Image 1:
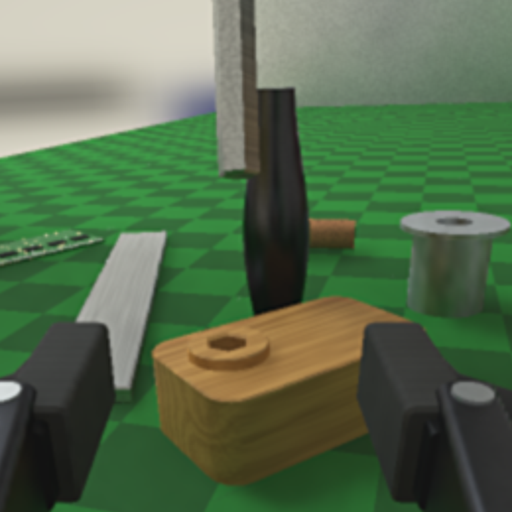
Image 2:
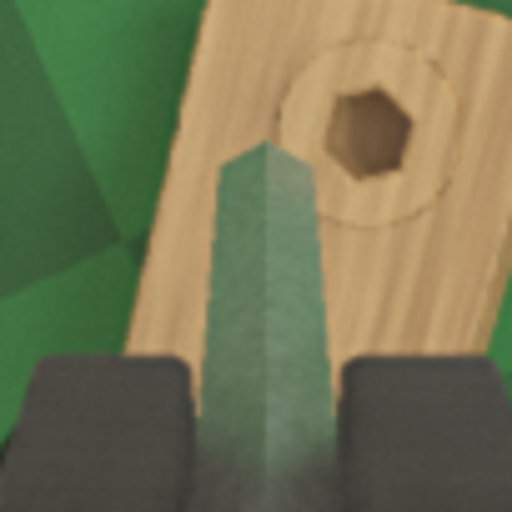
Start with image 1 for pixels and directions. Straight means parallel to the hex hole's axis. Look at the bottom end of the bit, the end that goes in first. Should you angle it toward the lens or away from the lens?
away
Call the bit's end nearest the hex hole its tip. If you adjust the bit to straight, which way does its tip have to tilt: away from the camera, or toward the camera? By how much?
Away from the camera, 20.7 degrees
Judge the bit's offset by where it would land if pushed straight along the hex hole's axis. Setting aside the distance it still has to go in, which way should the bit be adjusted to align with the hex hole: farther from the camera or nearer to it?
Nearer
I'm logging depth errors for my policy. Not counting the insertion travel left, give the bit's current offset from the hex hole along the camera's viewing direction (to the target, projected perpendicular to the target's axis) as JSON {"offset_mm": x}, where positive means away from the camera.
{"offset_mm": 2}
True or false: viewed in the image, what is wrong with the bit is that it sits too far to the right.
True
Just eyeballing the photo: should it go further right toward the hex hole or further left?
It should go further left.
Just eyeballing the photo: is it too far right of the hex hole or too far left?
It's too far right.
